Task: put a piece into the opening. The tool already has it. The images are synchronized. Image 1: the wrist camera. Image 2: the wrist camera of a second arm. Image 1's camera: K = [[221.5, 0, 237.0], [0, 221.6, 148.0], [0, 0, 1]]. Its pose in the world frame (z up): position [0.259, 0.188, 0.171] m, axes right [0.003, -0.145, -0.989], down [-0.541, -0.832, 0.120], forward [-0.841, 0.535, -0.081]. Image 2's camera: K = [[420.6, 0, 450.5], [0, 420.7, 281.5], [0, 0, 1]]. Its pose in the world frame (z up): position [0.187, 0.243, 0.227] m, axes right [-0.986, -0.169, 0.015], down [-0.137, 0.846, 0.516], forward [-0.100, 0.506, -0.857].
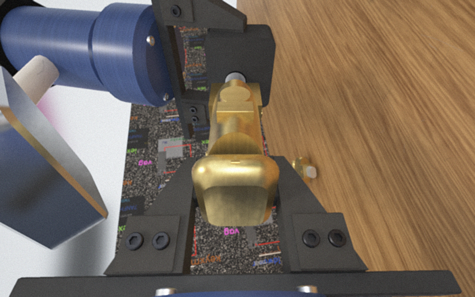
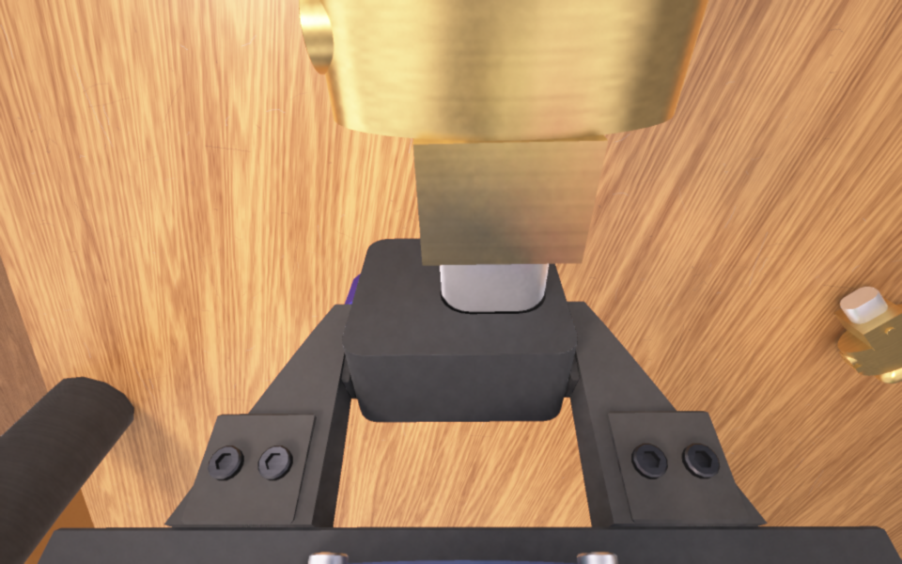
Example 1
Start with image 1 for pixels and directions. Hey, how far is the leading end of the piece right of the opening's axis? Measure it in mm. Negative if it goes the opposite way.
-0.3

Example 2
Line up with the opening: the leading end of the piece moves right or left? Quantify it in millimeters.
0.3 mm right

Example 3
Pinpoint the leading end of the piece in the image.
(235, 88)

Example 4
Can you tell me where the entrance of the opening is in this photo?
(235, 87)

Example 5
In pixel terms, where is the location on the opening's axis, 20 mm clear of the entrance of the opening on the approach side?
(235, 108)

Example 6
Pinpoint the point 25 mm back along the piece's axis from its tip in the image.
(235, 114)

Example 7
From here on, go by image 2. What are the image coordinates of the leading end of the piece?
(492, 292)

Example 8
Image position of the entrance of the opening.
(492, 293)

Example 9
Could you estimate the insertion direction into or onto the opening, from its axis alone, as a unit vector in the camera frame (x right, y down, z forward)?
[0.02, 0.78, 0.63]

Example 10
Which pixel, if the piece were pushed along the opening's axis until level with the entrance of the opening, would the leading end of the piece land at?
(492, 294)

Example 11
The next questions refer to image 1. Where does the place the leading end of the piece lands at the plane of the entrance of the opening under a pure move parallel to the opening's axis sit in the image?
(235, 87)
